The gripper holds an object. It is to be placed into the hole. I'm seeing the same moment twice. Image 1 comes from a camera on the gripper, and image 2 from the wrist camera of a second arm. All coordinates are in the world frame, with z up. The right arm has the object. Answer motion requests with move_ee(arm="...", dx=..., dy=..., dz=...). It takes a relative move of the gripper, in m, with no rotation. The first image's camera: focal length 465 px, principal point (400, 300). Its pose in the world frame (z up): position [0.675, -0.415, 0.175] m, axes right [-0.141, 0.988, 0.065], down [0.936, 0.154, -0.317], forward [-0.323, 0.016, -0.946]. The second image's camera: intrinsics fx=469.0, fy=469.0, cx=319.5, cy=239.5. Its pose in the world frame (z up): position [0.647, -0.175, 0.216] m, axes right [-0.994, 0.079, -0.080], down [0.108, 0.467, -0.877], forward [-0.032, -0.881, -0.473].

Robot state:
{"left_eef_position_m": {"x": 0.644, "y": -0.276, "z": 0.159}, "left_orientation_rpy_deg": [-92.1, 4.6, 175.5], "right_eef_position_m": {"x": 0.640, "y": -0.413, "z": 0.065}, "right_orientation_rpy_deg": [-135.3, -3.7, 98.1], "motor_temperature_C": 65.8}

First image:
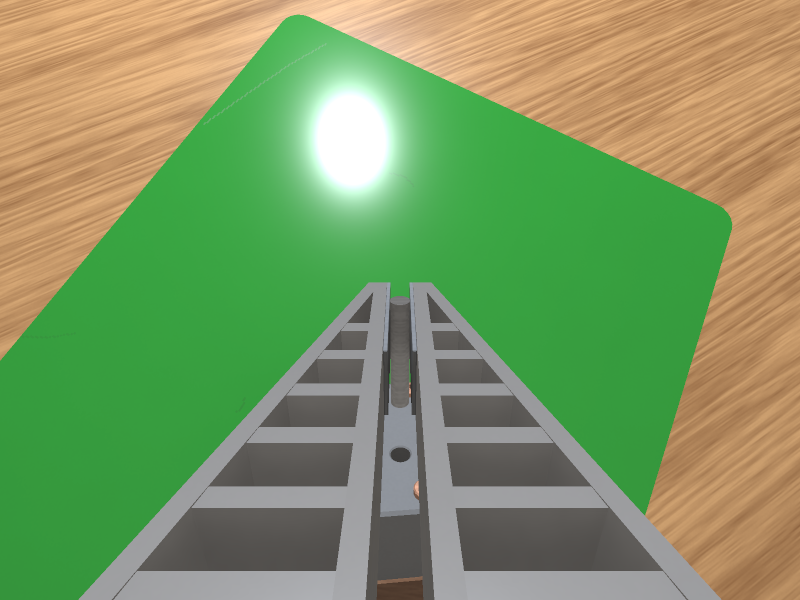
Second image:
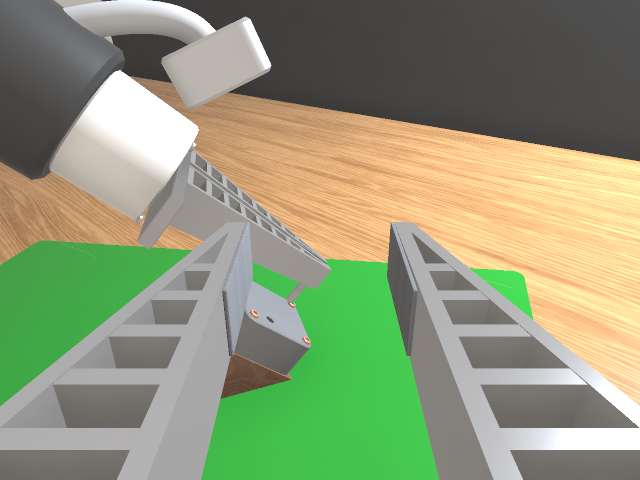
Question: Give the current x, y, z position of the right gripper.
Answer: {"x": 0.640, "y": -0.413, "z": 0.065}
